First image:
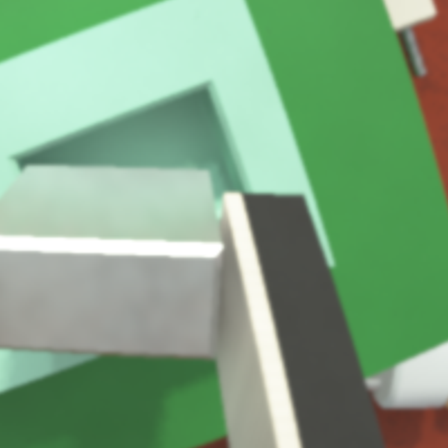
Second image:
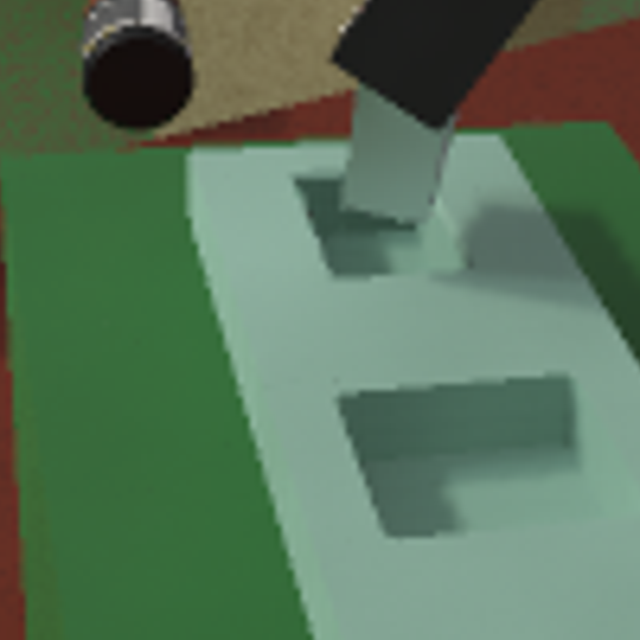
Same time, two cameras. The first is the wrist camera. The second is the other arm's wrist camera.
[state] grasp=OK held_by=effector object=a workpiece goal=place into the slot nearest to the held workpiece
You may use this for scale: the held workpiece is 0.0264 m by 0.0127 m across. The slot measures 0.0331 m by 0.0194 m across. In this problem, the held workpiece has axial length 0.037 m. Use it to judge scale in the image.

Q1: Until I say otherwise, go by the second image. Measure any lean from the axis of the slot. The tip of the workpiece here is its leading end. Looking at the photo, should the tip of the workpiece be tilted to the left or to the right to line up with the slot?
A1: To the right.
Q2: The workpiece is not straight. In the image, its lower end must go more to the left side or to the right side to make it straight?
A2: right
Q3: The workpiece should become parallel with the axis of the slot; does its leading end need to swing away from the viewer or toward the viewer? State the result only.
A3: Toward
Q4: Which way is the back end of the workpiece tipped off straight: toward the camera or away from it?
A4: The back end is tipped toward the camera.
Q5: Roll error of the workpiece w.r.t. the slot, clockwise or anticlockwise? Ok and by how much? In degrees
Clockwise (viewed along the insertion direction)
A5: 21° clockwise
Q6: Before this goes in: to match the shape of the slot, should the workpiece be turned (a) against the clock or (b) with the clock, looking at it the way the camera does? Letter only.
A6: a
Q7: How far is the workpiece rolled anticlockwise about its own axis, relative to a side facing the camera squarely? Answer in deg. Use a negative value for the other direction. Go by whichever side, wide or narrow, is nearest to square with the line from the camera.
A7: -4
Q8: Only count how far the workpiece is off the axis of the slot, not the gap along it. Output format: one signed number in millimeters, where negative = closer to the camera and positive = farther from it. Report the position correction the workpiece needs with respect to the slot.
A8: 4
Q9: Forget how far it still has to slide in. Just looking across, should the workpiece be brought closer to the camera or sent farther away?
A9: farther away
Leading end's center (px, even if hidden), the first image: (117, 208)
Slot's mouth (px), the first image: (133, 180)
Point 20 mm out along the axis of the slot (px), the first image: (146, 196)
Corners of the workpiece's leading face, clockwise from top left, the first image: (33, 169), (202, 174), (199, 247), (35, 241)
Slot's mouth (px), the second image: (379, 218)
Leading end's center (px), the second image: (398, 169)
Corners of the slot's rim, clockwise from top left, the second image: (296, 174), (417, 167), (469, 266), (337, 276)
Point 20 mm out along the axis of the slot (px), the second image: (383, 96)
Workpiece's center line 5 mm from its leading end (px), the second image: (403, 141)
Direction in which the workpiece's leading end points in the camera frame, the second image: [-0.14, 0.79, 0.60]
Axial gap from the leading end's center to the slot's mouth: 10 mm
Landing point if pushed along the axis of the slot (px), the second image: (396, 230)
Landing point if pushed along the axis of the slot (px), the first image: (113, 199)
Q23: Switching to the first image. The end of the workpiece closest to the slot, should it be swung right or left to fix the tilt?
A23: It should be swung left.
